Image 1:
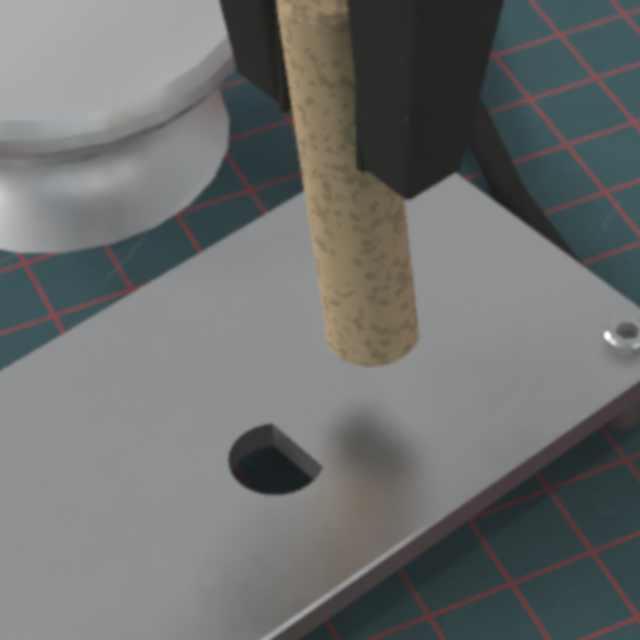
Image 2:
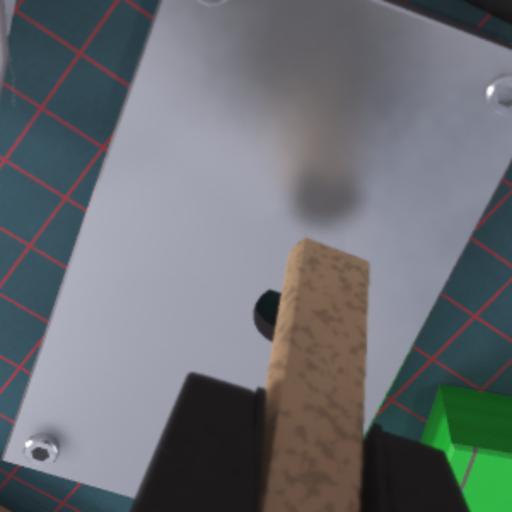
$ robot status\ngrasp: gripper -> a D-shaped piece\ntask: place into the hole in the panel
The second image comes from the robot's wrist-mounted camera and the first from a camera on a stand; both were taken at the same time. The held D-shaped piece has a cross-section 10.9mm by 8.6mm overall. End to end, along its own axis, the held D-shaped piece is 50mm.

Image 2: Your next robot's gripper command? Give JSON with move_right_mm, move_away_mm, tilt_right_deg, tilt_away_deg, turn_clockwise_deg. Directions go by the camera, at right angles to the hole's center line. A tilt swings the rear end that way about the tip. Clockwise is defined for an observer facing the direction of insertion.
{"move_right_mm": -5.3, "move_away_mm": 14.7, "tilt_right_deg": 5, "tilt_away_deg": -1, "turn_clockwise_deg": 0}
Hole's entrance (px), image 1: x=276, y=458
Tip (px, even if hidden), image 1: x=374, y=337
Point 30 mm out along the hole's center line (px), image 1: x=265, y=271
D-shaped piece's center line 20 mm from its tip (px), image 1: x=357, y=207
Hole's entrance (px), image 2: x=290, y=315
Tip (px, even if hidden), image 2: x=328, y=264
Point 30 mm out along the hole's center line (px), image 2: x=286, y=468
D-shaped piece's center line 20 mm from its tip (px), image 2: x=317, y=365
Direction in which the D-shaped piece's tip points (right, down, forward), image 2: [0.08, -0.41, 0.91]
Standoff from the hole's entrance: 9.0 mm
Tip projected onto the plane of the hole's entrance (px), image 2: x=327, y=229
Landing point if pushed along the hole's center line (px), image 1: x=374, y=390
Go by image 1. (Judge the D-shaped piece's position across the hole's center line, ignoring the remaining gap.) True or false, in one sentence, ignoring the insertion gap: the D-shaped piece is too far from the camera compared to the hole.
True, it is too far from the camera.
